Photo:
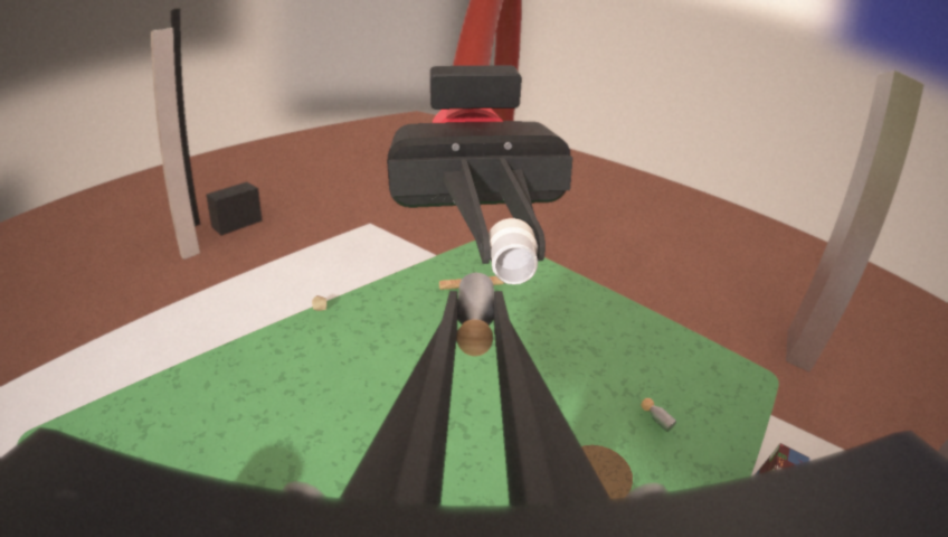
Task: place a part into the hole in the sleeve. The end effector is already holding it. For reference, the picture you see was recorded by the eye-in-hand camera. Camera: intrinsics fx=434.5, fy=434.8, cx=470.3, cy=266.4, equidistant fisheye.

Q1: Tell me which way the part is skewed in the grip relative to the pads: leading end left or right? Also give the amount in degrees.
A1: right, 1°

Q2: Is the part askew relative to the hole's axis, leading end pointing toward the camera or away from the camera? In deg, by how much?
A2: away, 2°

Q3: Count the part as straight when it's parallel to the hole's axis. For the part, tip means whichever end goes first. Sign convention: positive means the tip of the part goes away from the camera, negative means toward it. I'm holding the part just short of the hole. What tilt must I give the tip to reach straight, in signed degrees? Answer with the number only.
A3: -2
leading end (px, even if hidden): (476, 287)
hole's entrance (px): (515, 265)
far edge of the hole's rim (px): (515, 282)
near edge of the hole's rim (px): (514, 247)
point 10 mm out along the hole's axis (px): (517, 278)
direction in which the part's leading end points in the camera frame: [0.03, -0.47, 0.88]
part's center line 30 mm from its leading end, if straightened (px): (476, 337)
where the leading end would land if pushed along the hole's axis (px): (476, 269)
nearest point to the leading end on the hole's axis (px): (517, 282)
